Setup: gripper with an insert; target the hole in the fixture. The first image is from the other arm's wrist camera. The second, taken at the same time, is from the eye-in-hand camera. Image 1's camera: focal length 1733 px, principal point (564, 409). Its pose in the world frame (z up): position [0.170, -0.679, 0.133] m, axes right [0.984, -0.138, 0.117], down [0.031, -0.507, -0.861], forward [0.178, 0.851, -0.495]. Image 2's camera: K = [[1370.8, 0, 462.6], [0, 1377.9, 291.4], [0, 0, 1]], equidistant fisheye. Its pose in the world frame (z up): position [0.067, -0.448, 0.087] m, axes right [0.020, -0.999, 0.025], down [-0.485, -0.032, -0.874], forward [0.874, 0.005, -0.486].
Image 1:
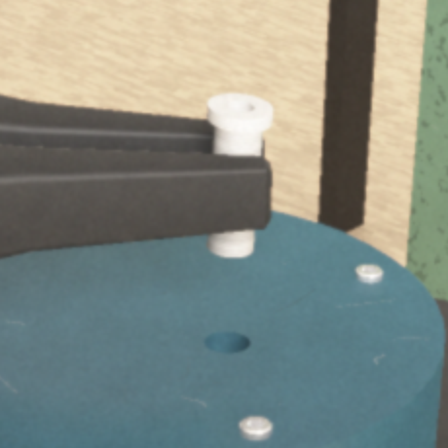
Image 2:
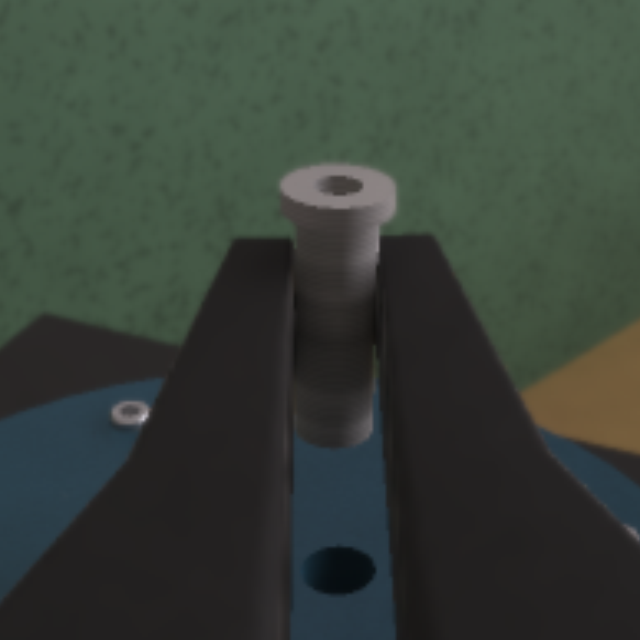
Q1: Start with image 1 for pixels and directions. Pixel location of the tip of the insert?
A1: (230, 246)
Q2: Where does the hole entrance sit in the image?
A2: (227, 342)
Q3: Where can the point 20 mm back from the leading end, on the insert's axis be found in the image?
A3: (239, 124)
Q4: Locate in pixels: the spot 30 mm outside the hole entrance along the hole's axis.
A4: (231, 163)
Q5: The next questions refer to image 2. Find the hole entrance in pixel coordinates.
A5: (338, 570)
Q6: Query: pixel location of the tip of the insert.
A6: (333, 427)
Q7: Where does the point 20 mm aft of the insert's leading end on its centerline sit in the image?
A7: (337, 217)
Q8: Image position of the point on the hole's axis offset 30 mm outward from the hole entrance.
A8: (329, 292)
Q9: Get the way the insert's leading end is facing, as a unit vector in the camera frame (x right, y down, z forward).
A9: [-0.06, 0.89, 0.45]
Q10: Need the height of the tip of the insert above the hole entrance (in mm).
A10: 16 mm
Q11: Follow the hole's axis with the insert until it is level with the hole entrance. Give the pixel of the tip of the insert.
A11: (338, 569)
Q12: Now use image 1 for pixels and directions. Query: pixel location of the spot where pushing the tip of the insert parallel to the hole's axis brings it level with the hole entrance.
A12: (227, 342)
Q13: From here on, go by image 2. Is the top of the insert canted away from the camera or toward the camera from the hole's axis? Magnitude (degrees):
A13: away, 2°
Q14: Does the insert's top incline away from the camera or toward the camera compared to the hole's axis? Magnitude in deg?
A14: away, 2°
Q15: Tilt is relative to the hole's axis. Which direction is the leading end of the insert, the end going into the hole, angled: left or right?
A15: left
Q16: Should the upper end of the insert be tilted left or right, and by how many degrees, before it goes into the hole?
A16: Left, 2 degrees
